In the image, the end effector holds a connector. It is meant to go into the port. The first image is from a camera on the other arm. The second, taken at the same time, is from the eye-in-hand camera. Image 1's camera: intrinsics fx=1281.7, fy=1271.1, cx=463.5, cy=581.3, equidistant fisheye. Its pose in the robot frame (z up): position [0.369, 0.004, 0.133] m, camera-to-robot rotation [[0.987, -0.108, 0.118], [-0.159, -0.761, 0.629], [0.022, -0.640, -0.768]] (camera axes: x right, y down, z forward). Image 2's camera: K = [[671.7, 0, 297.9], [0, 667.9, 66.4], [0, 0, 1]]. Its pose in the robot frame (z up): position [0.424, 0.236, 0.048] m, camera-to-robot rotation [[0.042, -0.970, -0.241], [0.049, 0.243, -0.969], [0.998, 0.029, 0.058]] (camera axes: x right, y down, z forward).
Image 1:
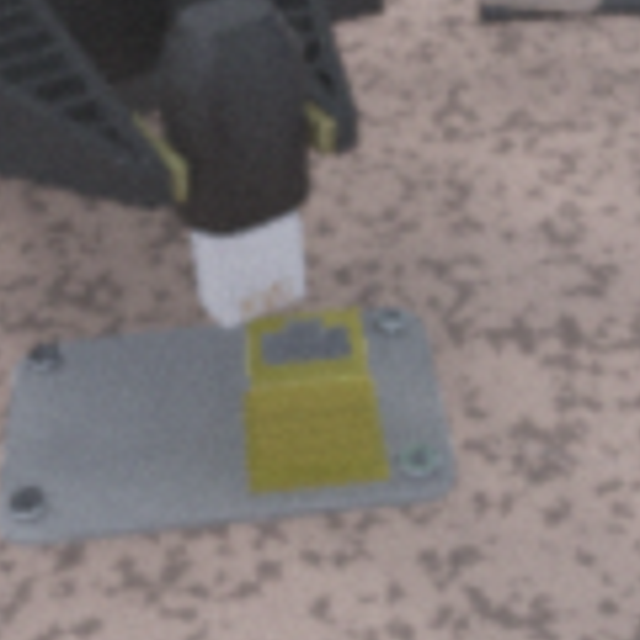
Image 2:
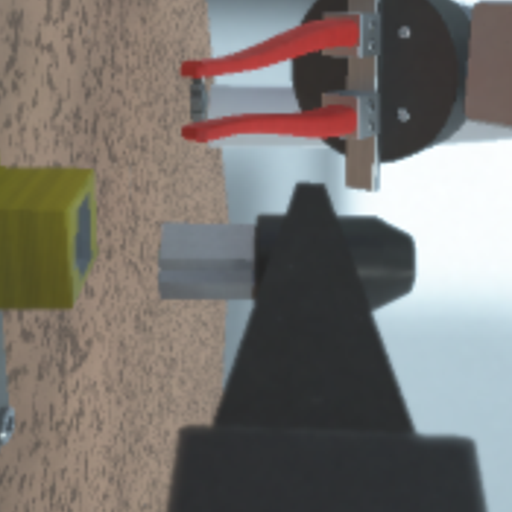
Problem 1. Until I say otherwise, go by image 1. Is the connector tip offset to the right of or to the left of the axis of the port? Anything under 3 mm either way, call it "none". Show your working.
Tip at [253, 300], port at [306, 345]
Gap along the axis ≈ 11.4 mm
Pushed straight in, it lands at [261, 366]
Its miss has a component of 46.7 px to the left
Scale that way ≈ 7.38 px/mm
Offset = 46.7 / 7.38 = 6.3 mm
Final answer: Left

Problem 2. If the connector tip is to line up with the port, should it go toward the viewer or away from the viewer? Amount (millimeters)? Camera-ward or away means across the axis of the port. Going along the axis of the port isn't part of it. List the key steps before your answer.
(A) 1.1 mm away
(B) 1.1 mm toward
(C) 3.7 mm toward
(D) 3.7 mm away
Image 1: tip at [253, 300], port at [306, 345]
Image 2: tip at [162, 260], port at [84, 235]
Let g be the gap along the axis, d the offset away from image 1's camera, and s the offset to the right in image 1
s ≈ -6.3 mm
In image 1 it looks 6.4 mm out along the axis: 0.77 g + 0.63 d + 0.01 s = 6.4
In image 2 it looks 12.5 mm out along the axis: 0.97 g - 0.2 d - 0.11 s = 12.5
Solving: g = 11.4 mm, d = -3.7 mm
Final answer: D

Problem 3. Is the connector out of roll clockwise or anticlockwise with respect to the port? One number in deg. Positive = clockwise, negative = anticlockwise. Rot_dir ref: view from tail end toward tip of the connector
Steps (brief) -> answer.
Across its tip, its midline runs from [214, 317] to [292, 284]
Matched to the port, that would run from [208, 305] to [298, 295]
So it's rolled about 27° anticlockwise
Final answer: -27

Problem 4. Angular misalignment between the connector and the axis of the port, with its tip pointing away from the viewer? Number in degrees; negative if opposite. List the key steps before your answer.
If it were straight, the connector would be seen about 53° from end-on
It's seen about 53° from end-on
Its tail end leans 53 - 53 = 0°
Final answer: 0
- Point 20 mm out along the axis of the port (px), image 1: [296, 225]
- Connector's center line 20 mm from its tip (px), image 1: [239, 169]
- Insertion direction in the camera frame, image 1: [-0.02, 0.64, 0.77]
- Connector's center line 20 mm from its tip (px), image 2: [284, 262]
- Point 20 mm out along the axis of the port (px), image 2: [214, 237]
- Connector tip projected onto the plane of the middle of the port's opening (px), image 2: [91, 259]

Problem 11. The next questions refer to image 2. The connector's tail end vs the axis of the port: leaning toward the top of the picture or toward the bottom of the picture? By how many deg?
0 degrees
